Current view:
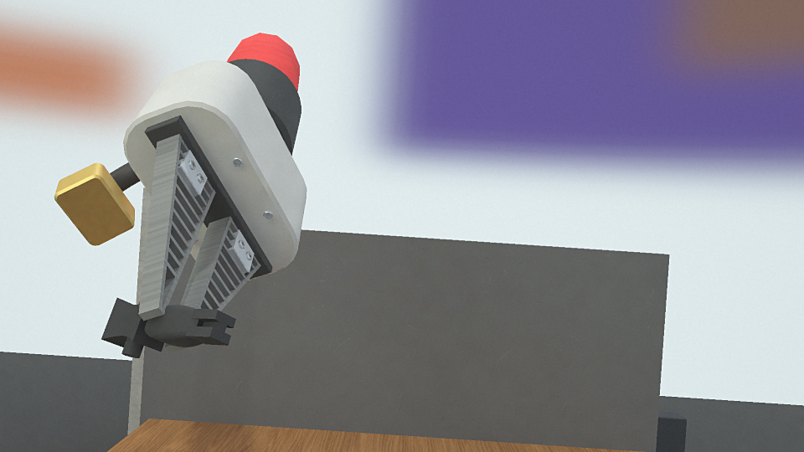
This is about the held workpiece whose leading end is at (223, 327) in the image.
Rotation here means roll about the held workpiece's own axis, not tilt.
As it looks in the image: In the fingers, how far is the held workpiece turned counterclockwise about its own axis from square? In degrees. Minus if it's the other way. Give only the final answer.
24.5
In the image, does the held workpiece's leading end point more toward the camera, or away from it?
Toward
